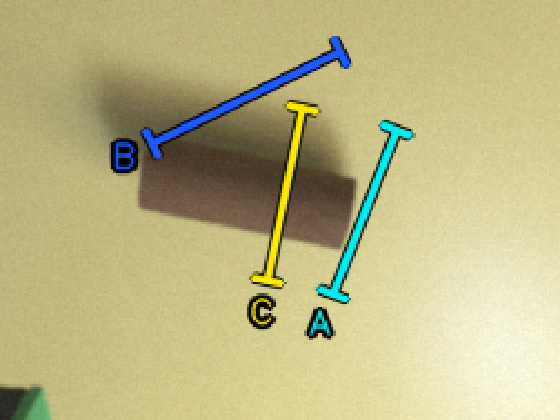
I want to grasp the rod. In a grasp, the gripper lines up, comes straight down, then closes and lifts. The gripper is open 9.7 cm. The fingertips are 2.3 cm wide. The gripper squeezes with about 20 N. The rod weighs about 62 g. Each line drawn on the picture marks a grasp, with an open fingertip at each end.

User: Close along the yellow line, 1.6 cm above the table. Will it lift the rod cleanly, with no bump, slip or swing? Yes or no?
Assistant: Yes
